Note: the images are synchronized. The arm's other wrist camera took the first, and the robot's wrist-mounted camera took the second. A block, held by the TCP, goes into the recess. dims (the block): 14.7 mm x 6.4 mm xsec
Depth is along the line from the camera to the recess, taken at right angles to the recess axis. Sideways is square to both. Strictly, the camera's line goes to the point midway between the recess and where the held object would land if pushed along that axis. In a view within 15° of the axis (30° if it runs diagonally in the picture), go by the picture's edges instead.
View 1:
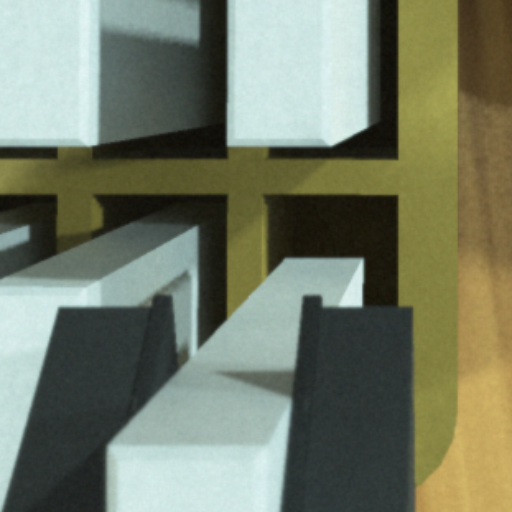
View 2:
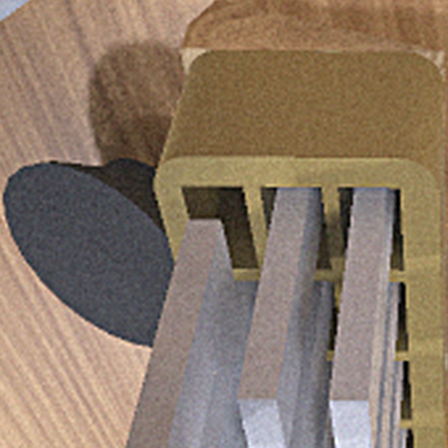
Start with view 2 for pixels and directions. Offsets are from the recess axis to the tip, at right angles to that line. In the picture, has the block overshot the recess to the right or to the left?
It has overshot to the left.

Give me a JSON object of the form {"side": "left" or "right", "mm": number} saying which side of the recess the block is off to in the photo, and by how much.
{"side": "left", "mm": 1}

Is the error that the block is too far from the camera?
No
